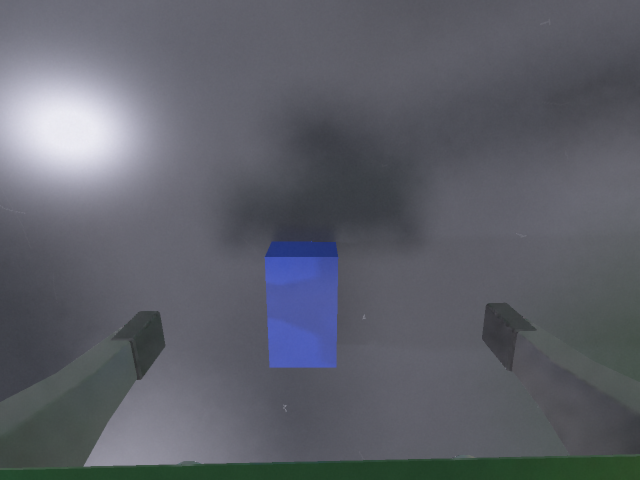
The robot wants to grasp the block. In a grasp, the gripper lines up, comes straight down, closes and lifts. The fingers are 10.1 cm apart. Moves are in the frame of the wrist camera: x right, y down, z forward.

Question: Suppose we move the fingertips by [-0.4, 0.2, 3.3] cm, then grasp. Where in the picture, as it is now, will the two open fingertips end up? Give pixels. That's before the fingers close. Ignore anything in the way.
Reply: [189, 314] and [436, 308]

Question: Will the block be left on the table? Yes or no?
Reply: No
